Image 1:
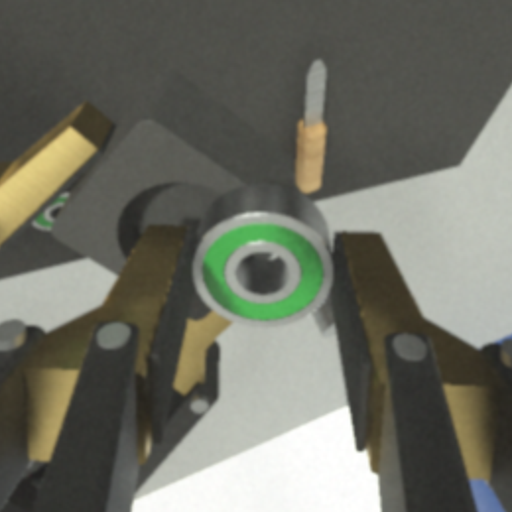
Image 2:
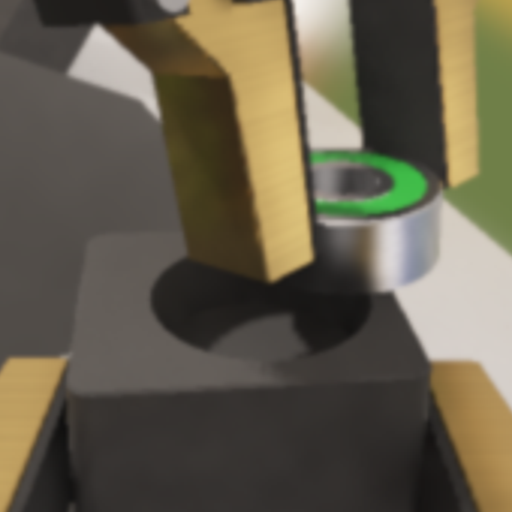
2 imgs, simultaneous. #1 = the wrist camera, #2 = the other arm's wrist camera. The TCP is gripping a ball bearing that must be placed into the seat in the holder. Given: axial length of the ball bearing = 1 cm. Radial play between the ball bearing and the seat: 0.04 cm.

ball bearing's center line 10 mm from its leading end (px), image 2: (341,182)
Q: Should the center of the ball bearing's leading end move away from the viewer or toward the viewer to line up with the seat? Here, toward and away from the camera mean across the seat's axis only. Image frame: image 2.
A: toward
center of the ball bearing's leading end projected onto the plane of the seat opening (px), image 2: (339,249)
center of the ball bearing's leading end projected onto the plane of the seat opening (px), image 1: (263,237)
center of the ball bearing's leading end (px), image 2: (340,245)
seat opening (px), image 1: (183,238)
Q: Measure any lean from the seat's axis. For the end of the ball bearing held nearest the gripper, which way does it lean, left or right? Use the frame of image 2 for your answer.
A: left
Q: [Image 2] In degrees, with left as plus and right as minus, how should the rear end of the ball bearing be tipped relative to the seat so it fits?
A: -2°
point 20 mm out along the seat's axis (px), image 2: (263,155)
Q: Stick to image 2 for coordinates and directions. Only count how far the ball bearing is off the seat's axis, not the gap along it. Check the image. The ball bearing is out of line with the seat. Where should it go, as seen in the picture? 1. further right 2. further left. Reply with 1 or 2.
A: 2
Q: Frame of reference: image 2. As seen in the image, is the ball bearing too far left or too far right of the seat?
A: Too far right
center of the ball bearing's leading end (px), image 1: (263,239)
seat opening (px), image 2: (260,294)
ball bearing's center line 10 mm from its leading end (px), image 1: (262,272)
